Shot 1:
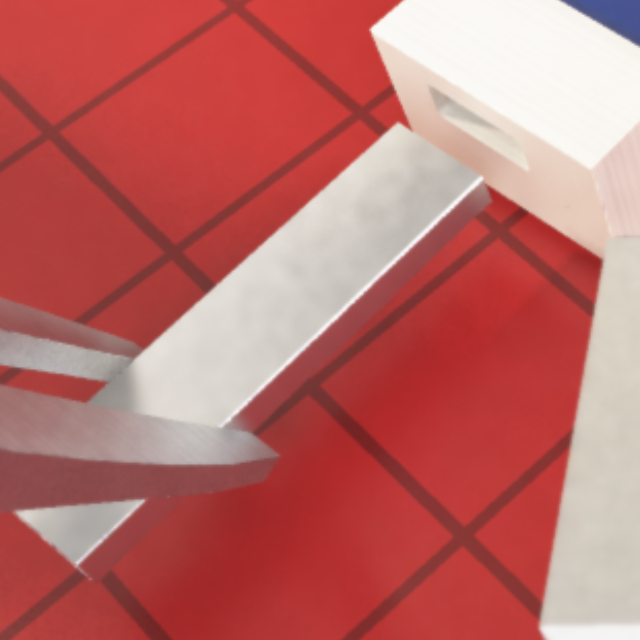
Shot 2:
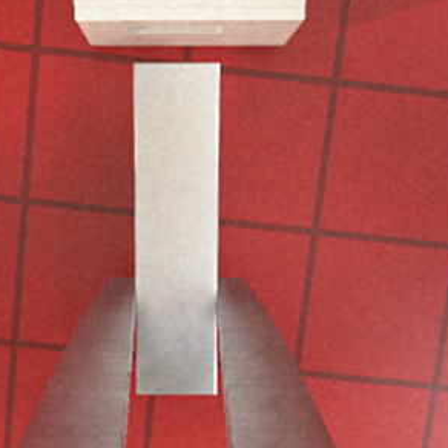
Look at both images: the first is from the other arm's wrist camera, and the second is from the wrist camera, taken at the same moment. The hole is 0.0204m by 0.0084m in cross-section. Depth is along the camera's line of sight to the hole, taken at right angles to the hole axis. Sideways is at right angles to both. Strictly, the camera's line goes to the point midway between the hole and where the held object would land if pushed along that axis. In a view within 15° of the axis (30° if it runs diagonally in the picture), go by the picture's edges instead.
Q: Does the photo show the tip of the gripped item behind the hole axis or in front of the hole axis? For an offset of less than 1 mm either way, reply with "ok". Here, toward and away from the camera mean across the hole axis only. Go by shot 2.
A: ok
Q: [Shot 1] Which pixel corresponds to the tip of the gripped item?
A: (444, 161)
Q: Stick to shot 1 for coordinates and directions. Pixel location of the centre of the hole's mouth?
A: (478, 127)
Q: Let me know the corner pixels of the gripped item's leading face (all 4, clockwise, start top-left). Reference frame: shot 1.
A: (396, 121), (482, 177), (492, 202), (407, 146)
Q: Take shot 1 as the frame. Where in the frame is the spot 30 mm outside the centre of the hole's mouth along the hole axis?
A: (334, 261)
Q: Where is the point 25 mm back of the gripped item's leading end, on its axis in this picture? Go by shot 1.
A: (322, 275)
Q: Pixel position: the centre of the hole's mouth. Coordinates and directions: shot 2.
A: (176, 29)
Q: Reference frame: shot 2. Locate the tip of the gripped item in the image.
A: (176, 65)
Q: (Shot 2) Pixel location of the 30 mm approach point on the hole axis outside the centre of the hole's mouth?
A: (176, 168)
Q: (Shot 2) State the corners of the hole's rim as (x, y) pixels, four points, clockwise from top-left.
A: (128, 25), (224, 25), (221, 33), (130, 33)
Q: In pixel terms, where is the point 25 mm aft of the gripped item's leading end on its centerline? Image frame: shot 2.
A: (176, 179)
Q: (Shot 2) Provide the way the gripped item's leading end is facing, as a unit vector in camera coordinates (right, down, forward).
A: [0.00, -0.99, -0.16]
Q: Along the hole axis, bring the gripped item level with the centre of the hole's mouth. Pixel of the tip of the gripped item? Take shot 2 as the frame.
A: (176, 30)
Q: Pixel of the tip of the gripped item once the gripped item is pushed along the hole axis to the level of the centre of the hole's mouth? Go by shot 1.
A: (478, 129)
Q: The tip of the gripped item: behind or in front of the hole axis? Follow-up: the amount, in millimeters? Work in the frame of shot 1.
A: behind, 0.4 mm
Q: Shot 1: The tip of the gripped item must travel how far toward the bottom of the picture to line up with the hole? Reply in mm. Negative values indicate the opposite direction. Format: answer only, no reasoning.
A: -0.3
